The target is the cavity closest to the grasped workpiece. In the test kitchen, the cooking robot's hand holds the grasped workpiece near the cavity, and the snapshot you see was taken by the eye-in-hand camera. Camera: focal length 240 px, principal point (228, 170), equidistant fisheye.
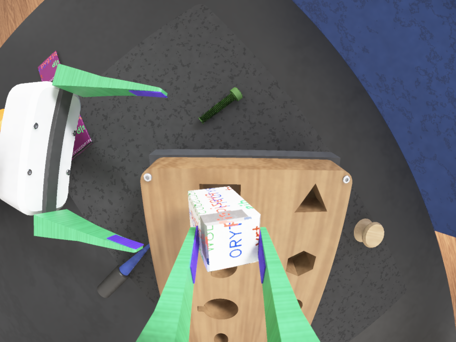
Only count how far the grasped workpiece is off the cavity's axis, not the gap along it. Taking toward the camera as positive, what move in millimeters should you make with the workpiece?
-2.2 mm
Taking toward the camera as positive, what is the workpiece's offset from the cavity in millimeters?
2.2 mm
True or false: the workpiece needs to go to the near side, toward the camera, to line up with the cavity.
False
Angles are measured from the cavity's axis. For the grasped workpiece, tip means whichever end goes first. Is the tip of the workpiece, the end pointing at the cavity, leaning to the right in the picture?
No
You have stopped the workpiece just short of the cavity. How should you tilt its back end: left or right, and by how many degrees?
Left, 17°
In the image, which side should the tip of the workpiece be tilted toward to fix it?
Right
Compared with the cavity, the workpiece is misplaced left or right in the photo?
Left
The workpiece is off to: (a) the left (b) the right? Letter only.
a
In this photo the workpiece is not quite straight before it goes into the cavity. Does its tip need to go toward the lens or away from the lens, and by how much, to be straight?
Toward the lens, 7°
